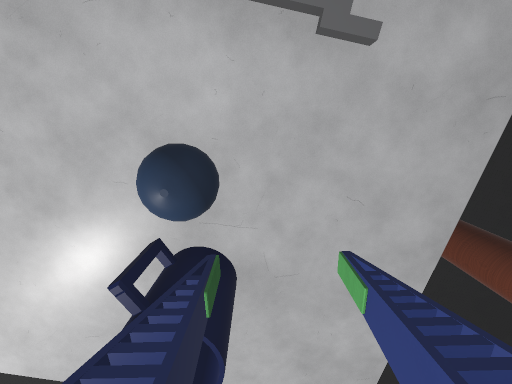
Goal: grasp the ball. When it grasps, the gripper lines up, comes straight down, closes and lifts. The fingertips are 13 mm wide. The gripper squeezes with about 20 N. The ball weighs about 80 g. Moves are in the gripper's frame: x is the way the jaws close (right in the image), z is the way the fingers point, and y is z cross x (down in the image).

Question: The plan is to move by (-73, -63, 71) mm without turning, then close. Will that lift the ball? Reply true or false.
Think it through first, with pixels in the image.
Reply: Open fingertips: (136, 142) and (216, 140)
Their height above the table: 31 mm
Way in: clear.
The fingers overlap it by 17 mm from their tips.
They meet a corner or a slope.
That's too steep for friction to hold.
Answer: false
